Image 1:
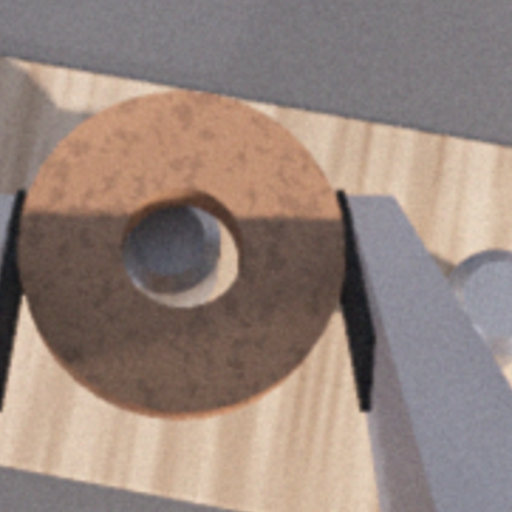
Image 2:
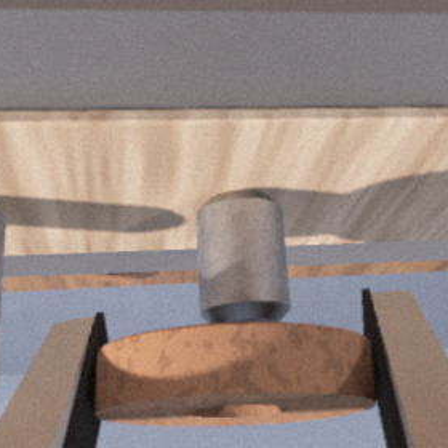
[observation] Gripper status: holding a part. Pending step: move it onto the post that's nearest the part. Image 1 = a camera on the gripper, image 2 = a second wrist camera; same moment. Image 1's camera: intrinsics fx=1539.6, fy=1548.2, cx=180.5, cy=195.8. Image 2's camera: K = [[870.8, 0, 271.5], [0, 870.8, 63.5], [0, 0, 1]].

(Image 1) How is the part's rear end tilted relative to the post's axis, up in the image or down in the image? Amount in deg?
0 degrees
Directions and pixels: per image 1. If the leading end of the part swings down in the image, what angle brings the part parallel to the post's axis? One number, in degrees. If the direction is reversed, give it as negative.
0
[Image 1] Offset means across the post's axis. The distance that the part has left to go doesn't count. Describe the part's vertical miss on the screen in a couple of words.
Too far down
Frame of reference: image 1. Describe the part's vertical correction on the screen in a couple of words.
Move it up
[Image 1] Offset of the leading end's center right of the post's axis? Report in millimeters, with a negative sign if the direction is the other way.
1.4
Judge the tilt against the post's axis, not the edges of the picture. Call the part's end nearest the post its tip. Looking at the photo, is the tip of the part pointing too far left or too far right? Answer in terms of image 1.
It's pointing too far left.
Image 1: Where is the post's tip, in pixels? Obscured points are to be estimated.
(167, 237)
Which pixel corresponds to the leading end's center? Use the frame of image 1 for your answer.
(179, 262)
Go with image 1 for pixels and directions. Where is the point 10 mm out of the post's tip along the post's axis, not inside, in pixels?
(166, 214)
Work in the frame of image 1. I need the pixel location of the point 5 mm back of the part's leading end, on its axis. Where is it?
(181, 252)
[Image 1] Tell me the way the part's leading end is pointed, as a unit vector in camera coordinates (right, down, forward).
[-0.04, 0.27, 0.96]
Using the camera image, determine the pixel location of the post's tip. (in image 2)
(246, 325)
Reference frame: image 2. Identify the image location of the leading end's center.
(235, 349)
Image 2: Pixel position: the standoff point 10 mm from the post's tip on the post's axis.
(251, 406)
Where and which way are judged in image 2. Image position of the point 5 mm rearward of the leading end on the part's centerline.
(236, 391)
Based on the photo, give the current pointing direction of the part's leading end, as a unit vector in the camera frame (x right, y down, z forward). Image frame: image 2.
[-0.04, -0.88, 0.47]
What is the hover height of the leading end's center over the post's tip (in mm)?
3.6
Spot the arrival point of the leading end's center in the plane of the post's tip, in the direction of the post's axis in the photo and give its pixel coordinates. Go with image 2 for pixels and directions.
(233, 320)
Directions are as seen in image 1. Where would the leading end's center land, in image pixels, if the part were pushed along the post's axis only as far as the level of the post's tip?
(179, 269)
